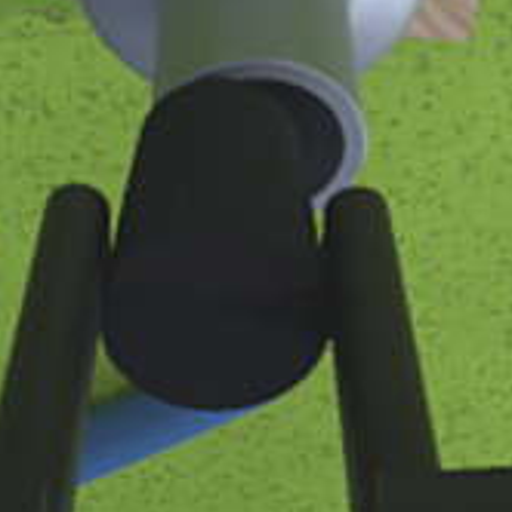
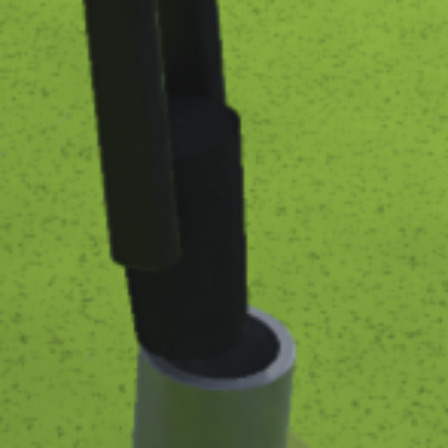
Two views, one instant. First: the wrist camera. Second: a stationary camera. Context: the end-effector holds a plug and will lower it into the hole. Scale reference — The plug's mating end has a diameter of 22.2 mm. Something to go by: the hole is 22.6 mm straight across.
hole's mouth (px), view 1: [257, 148]
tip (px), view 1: [217, 149]
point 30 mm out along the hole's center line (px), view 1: [261, 298]
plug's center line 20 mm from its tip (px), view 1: [216, 227]
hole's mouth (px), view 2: [217, 342]
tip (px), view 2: [191, 329]
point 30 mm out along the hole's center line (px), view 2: [228, 198]
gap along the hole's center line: 5.0 mm
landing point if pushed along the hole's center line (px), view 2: [190, 352]
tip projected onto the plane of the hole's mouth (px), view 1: [218, 127]

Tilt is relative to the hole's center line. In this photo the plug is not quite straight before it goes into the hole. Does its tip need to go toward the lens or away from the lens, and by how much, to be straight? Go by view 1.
Toward the lens, 9°

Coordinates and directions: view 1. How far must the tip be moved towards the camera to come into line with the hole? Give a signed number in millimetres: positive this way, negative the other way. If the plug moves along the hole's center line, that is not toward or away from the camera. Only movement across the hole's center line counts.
-3.6

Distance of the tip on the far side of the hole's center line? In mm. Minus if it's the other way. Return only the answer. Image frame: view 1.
-3.6
